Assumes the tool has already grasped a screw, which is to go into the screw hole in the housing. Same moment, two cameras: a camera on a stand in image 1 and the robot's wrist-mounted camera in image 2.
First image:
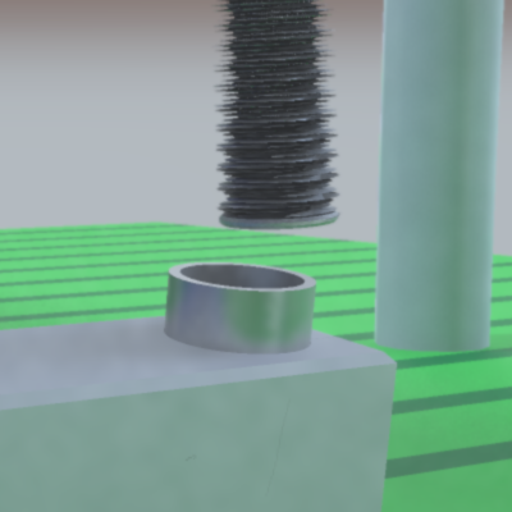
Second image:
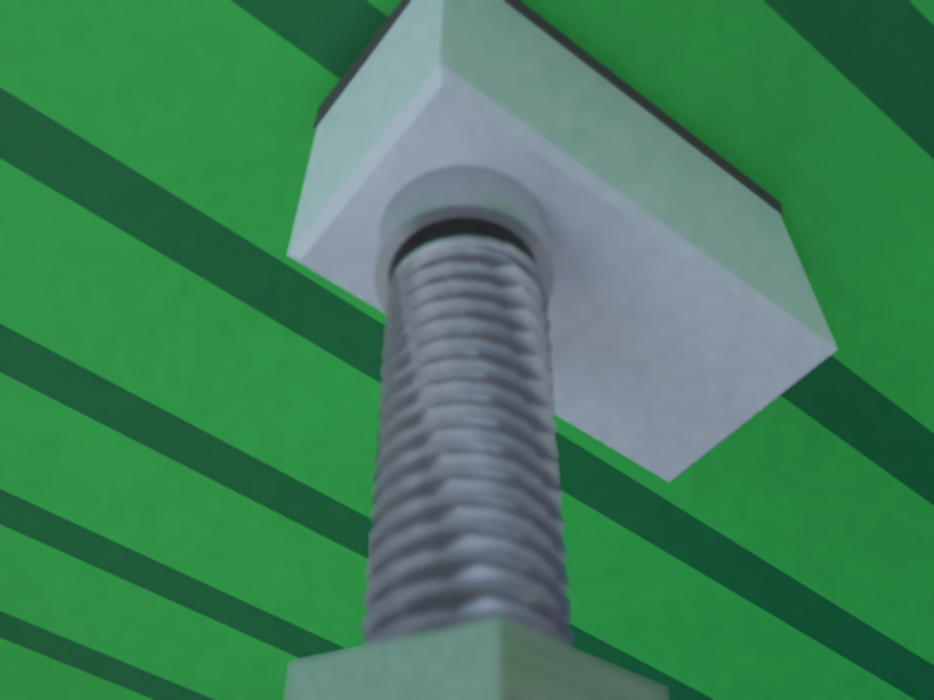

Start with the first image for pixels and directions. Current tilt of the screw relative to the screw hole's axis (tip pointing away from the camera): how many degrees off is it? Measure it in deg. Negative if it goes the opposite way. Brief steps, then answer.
If it were straight, the screw would be seen about 82° from end-on
It's seen about 83° from end-on
Its rear end leans 83 - 82 = 1° away from the camera, so its tip points toward the camera
=> -1
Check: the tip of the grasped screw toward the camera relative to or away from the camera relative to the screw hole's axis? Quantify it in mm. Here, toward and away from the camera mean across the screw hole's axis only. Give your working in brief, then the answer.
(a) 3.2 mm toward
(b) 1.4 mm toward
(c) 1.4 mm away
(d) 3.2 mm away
The first image: tip at (278, 222), screw hole at (242, 276)
The second image: tip at (467, 292), screw hole at (464, 282)
Let g be the gap along the axis, d the offset away from the first image's camera, and s the offset to the right in the first image
s ≈ 5.1 mm
In the first image it looks 9.2 mm out along the axis: 0.98 g + 0.18 d = 9.2
In the second image it looks 0.4 mm across the axis (right is positive): -0.98 d - 0.19 s = 0.4
Solving: g = 9.6 mm, d = -1.4 mm
=> b
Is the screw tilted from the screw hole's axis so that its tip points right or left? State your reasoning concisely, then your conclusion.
Tip at (278, 222)
30 mm back along its center line: (273, 34)
If it were straight, that would be at (295, 35)
The difference has a component of 21.9 px left
At about 6.38 px/mm, that's 21.9 / 6.38 = 3.4 mm
Its rear end leans asin(3.4 / 30) = 7° that way, so its tip points right
=> Right
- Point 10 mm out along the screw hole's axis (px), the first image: (247, 215)
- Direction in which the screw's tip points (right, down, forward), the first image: [0.05, 0.99, 0.16]
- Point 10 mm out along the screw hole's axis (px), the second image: (463, 328)
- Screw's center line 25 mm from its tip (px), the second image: (466, 449)
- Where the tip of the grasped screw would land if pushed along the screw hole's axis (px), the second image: (467, 249)
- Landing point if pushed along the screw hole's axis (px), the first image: (273, 280)
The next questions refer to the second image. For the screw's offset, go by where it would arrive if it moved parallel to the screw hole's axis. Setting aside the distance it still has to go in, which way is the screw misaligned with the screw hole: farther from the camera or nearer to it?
Nearer
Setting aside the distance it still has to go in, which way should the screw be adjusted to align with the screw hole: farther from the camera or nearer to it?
Farther
